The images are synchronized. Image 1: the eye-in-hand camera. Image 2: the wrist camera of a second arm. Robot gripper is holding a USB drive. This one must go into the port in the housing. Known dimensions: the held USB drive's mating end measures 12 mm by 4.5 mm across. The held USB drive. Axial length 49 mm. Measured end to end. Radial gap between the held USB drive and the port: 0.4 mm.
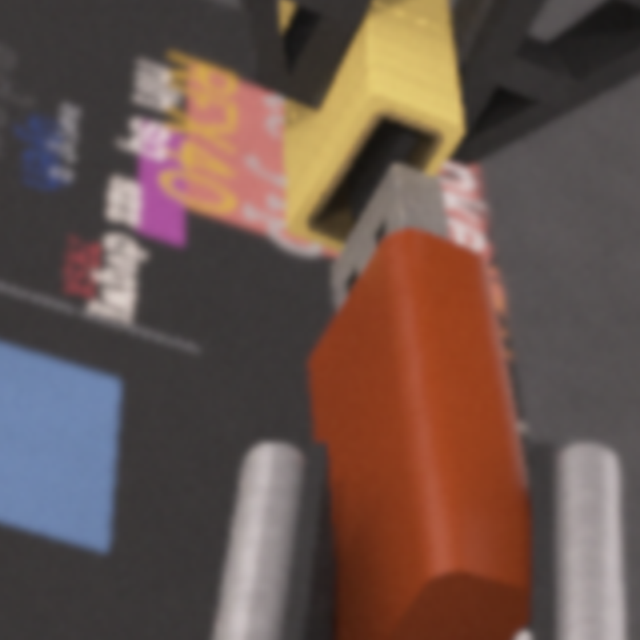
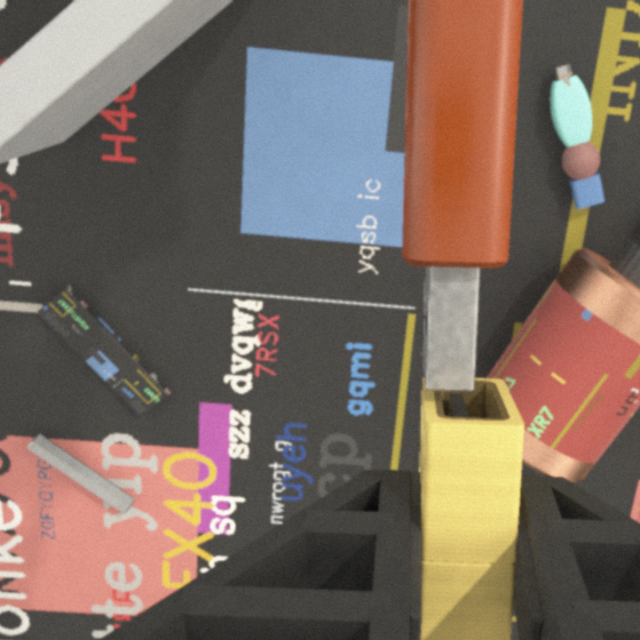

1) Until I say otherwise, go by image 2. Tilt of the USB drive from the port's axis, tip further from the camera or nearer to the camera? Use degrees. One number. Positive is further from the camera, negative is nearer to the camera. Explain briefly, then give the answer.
If it were straight, the USB drive would be seen about 76° from end-on
It's seen about 73° from end-on
Its rear end leans 76 - 73 = 3° nearer to the camera, so its tip points further from the camera
So: +3
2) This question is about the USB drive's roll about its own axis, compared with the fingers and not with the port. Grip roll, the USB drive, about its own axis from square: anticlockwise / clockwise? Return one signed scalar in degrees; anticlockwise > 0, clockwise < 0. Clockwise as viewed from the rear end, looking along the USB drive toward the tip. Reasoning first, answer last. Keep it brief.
Across its tip, its midline runs from (423, 372) to (468, 373)
Square in the fingers, that would run from (426, 375) to (464, 370)
So it's rolled about 29° clockwise
So: -29
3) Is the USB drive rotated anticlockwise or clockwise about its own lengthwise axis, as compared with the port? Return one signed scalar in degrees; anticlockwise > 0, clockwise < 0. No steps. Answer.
+1
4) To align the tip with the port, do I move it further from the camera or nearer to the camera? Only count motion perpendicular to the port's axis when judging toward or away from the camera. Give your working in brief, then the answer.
Image 2: tip at (446, 373), port at (468, 398)
Image 1: tip at (385, 223), port at (374, 180)
Let g be the gap along the axis, d the offset away from image 2's camera, and s the offset to the right in image 2
s ≈ -2.3 mm
In image 2 it looks 2.4 mm out along the axis: 0.96 g + 0.27 d = 2.4
In image 1 it looks 0.7 mm across the axis (right is positive): -0.57 d - 0.82 s = 0.7
Solving: g = 1.9 mm, d = 2.1 mm
So: Nearer
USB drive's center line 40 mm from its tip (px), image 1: (429, 563)
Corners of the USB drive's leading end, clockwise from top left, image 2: (421, 356), (463, 357), (474, 392), (425, 391)
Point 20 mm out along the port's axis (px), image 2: (478, 190)
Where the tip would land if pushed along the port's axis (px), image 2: (445, 391)
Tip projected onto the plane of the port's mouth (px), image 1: (384, 208)
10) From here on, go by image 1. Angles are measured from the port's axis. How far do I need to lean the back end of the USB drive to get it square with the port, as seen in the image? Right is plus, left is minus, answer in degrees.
-2°
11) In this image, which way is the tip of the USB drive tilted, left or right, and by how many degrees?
Left, 2 degrees
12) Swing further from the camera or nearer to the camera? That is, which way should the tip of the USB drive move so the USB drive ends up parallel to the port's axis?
Nearer
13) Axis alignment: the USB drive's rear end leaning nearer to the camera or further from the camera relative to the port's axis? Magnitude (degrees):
Nearer, 2 degrees
